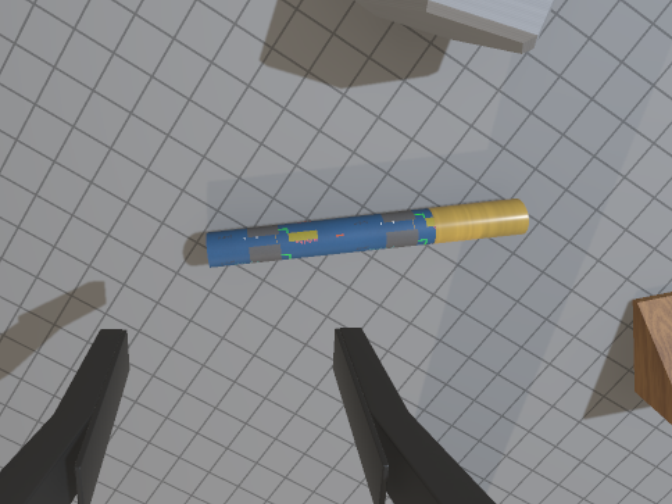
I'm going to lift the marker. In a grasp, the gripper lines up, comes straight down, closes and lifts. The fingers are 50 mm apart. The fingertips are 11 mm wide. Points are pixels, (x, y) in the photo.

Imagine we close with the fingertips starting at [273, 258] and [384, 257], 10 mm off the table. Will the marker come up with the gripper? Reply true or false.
false
